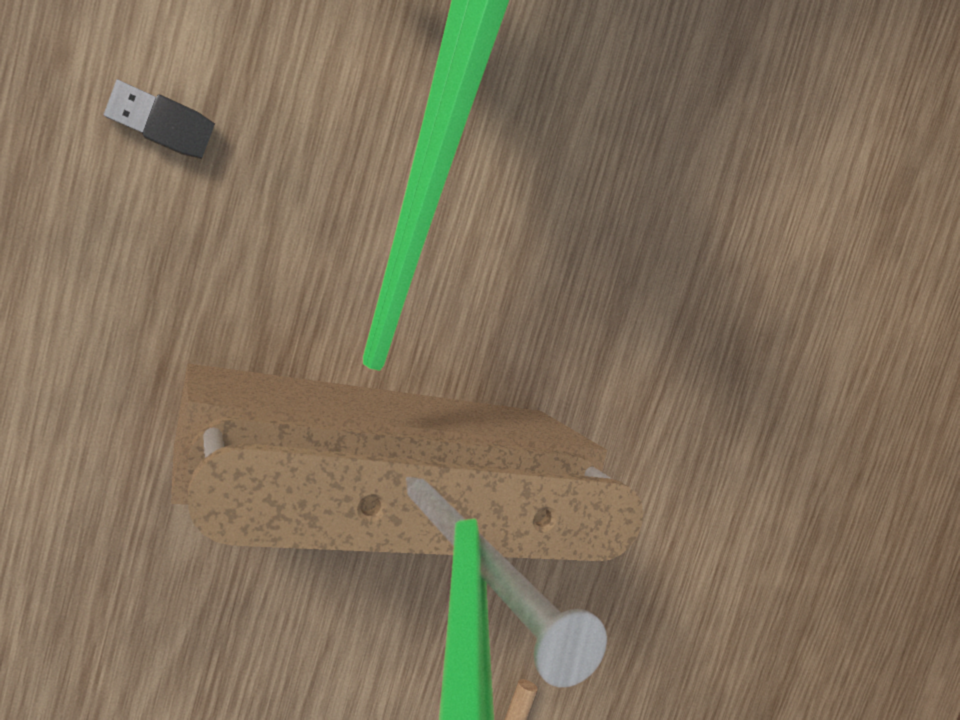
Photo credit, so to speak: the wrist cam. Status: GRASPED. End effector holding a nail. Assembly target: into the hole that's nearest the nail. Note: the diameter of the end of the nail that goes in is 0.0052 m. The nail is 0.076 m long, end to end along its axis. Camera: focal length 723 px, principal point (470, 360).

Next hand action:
Move the nail 3.3 mm left and 17.3 mm down in the image. Then slide it straight in.
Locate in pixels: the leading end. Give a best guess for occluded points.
(407, 478)
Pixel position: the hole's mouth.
(371, 508)
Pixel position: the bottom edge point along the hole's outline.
(372, 517)
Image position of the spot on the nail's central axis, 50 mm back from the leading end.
(495, 569)
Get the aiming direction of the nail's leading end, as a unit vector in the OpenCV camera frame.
[-0.39, -0.17, 0.91]
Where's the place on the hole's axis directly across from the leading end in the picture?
(395, 547)
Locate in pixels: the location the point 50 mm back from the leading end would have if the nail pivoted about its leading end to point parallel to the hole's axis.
(487, 578)
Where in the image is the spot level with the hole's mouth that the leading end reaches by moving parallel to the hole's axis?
(381, 446)
